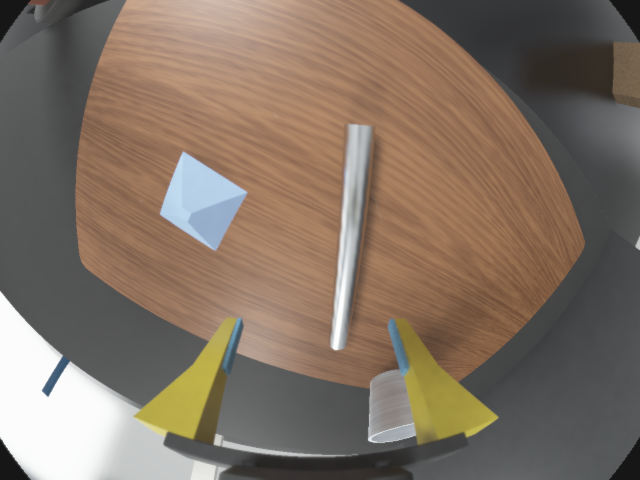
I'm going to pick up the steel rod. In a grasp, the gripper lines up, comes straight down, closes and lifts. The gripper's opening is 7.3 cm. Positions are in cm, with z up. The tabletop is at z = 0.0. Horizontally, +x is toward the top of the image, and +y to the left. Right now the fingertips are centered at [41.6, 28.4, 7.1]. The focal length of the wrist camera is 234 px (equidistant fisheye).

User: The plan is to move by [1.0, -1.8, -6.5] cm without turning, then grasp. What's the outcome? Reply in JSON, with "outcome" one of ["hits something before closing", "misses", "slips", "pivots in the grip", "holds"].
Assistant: {"outcome": "holds"}

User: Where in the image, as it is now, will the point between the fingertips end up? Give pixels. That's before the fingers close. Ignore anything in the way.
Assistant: [341, 242]

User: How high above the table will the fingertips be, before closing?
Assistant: 0.6 cm
